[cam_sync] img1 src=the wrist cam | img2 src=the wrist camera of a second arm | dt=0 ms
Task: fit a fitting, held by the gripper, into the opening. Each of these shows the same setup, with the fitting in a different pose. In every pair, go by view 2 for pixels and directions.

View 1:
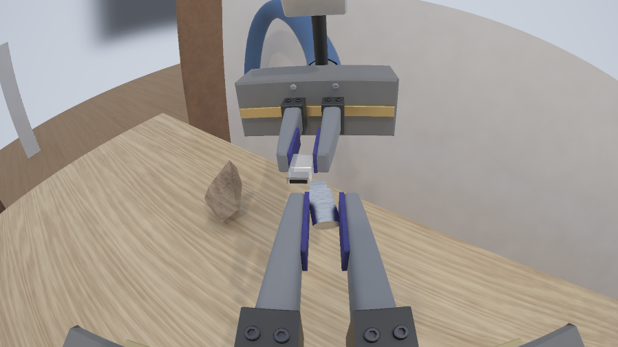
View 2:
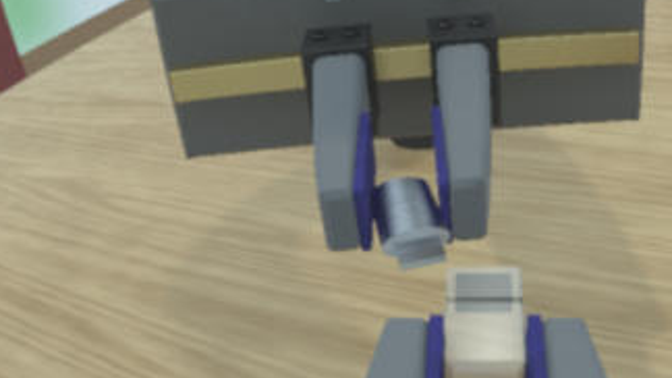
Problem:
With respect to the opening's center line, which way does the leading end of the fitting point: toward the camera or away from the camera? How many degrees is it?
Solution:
Toward, 6°
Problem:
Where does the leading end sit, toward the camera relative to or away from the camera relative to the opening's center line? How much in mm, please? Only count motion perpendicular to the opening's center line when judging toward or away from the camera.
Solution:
Toward, 1.4 mm
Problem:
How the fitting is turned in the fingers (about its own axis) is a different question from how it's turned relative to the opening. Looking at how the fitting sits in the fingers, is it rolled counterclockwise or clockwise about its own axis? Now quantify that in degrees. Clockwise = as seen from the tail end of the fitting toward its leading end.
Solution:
Clockwise, 3°
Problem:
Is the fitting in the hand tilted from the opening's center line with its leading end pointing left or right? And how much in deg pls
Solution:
Right, 13°
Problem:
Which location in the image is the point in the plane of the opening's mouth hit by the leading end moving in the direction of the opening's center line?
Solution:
(422, 270)
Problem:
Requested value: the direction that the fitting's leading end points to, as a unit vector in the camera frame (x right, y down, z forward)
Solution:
[0.23, 0.48, -0.85]

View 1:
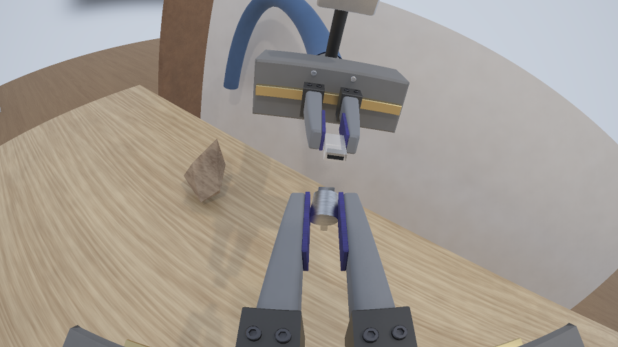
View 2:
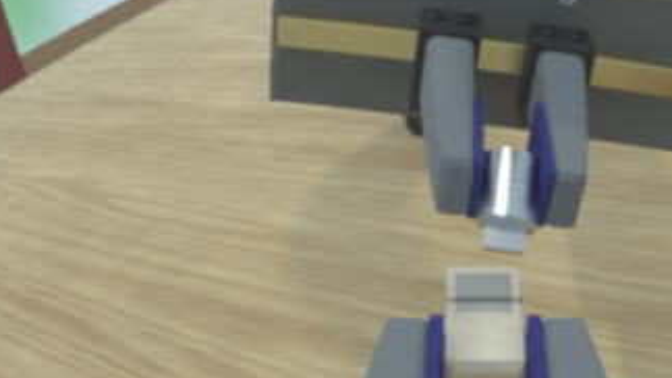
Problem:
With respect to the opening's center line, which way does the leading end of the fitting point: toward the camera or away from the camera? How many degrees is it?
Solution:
Away, 10°
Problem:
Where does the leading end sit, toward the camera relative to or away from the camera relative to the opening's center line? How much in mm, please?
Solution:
Away, 7.7 mm
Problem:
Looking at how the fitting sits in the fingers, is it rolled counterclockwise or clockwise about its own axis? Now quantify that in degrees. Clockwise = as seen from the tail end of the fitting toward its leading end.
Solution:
0°
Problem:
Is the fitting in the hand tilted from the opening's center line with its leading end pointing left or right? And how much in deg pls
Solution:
Left, 6°
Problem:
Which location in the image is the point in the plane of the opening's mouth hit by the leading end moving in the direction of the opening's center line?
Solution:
(506, 312)
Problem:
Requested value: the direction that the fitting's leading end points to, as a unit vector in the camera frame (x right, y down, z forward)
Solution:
[-0.10, 0.70, -0.71]

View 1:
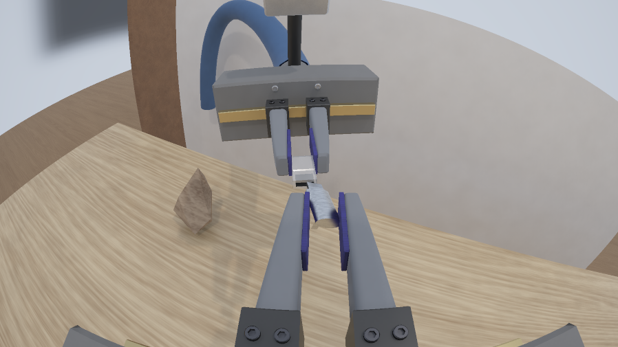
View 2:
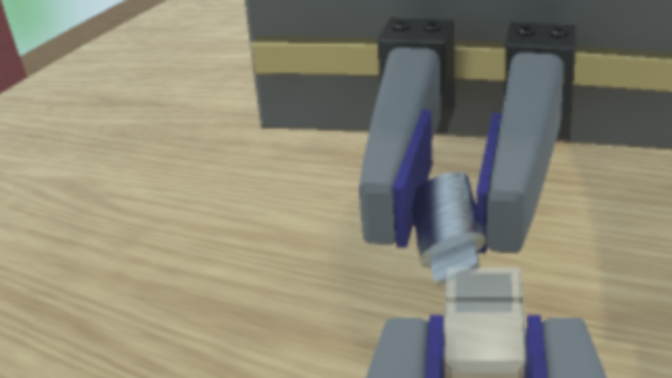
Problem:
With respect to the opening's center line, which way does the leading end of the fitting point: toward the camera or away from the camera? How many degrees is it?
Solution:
0°
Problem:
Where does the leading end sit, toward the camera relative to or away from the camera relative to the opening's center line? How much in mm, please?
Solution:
Toward, 0.3 mm
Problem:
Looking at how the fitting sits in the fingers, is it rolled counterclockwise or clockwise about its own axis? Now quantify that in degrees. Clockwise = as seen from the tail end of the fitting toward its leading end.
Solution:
Clockwise, 22°
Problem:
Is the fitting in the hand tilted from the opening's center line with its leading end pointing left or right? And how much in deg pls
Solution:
Right, 8°
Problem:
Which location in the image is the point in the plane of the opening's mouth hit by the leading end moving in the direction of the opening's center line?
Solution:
(457, 277)
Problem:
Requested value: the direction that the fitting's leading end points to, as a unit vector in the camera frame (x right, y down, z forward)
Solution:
[0.14, 0.57, -0.81]

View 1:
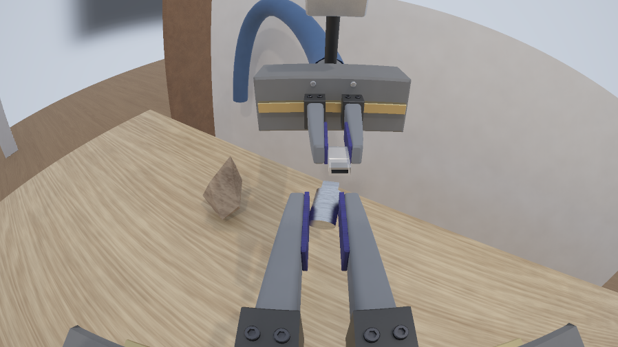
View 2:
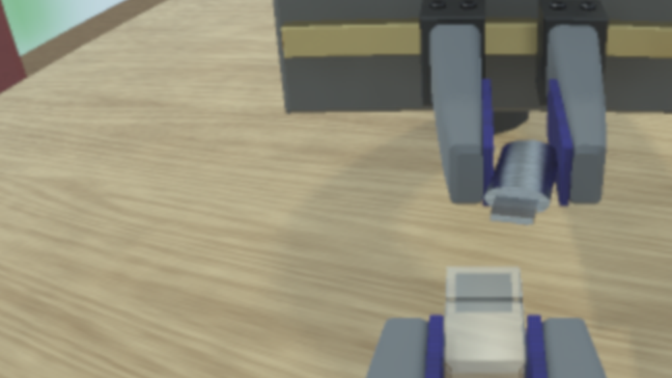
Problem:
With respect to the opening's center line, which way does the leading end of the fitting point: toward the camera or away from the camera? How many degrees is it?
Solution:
Toward, 3°
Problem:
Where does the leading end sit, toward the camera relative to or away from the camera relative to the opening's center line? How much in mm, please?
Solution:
Toward, 2.8 mm
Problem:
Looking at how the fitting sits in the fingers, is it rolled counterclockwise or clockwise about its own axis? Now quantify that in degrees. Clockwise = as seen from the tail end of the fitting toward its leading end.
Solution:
0°
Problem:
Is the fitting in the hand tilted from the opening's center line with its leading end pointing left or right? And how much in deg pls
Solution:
Left, 10°
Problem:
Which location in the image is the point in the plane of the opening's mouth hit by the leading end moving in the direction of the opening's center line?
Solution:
(515, 264)
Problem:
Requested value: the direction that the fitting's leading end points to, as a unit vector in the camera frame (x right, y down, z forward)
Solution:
[-0.18, 0.52, -0.83]
